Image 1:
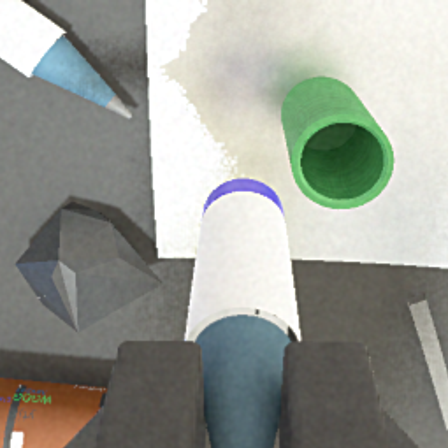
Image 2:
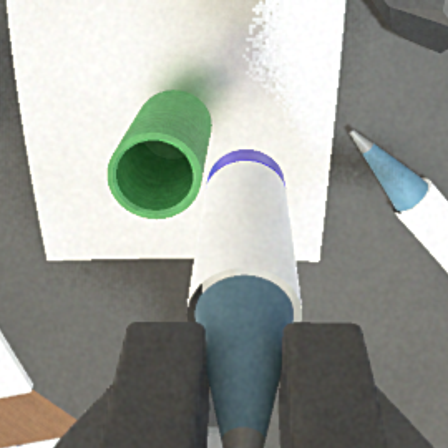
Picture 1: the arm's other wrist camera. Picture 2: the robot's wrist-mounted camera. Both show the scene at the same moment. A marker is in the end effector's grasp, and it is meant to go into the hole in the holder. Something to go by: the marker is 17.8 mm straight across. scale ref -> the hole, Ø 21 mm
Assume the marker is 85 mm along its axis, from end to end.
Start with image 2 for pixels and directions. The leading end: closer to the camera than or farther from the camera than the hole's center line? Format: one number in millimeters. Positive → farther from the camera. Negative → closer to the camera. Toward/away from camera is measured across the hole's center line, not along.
-11.3
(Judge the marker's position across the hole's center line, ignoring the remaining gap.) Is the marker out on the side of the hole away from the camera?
No
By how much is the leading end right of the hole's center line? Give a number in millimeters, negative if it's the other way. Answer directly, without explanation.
22.6
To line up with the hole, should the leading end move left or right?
left
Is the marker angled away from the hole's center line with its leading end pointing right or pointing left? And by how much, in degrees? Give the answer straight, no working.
0°
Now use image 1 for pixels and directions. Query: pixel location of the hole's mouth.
(343, 163)
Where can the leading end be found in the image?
(243, 213)
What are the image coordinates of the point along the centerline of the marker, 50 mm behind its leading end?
(242, 350)
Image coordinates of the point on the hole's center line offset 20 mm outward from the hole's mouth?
(356, 193)
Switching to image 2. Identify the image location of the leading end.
(245, 183)
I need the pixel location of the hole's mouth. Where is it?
(153, 177)
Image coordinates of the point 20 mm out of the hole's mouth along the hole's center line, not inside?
(141, 210)
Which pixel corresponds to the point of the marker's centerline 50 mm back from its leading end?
(244, 310)
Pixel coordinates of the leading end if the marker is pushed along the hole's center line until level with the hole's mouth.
(246, 155)
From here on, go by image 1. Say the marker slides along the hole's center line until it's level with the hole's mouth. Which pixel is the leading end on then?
(243, 182)
